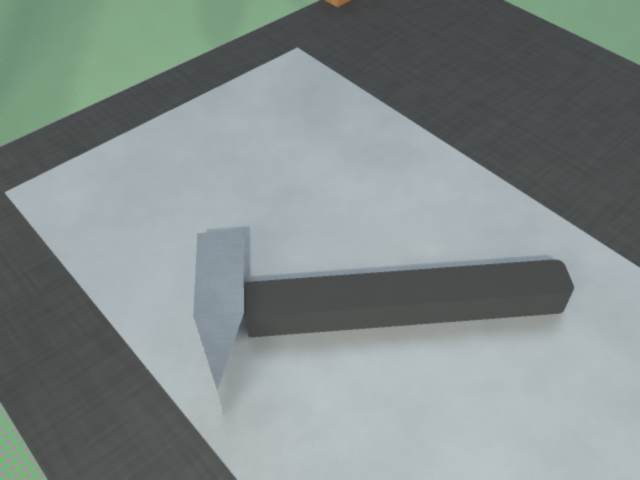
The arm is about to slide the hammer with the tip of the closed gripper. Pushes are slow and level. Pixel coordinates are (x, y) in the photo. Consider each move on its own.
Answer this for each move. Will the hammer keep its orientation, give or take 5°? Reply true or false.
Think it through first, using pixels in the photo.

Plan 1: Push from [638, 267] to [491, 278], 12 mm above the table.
Center of mass: [241, 302]
Looking along the push, its line passes 4 mm right of the center of mass.
That leaves almost no lever to turn it.
Answer: true

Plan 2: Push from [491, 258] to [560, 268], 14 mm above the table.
Center of mass: [241, 302]
Looking along the push, its line passes 62 mm left of the center of mass.
The fingertip meets that side 74° from head-on, so it slides along it, and the force ends up near the center of mass.
Answer: true

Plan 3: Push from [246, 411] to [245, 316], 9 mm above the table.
Center of mass: [241, 302]
Looking along the push, its line passes 2 mm right of the center of mass.
That leaves almost no lever to turn it.
Answer: true
